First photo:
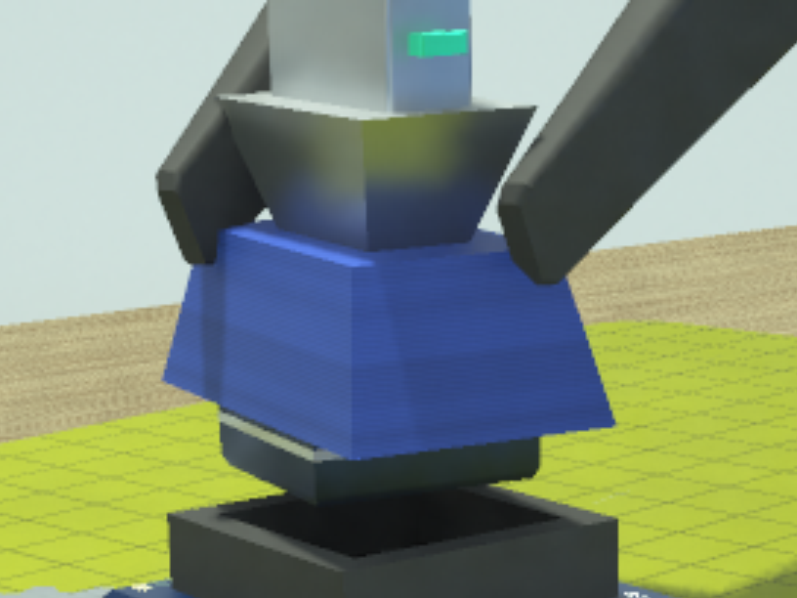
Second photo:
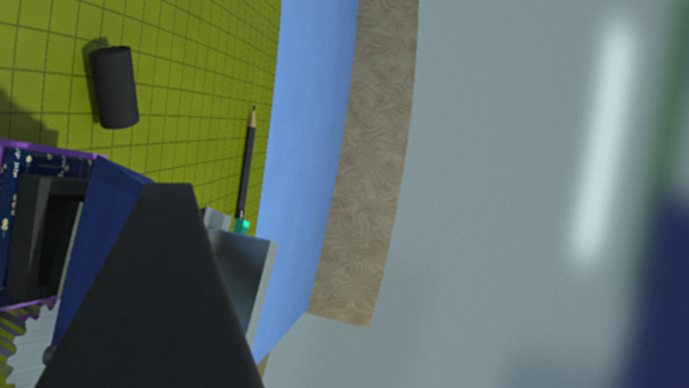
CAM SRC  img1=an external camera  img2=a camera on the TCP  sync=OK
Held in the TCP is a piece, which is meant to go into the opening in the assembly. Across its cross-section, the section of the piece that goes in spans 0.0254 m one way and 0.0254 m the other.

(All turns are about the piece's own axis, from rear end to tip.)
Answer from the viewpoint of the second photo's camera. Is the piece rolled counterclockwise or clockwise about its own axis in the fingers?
Clockwise
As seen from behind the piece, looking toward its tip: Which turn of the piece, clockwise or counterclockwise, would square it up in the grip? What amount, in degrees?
Counterclockwise, 32 degrees
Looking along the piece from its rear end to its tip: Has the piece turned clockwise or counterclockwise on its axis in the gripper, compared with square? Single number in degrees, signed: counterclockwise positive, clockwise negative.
-32
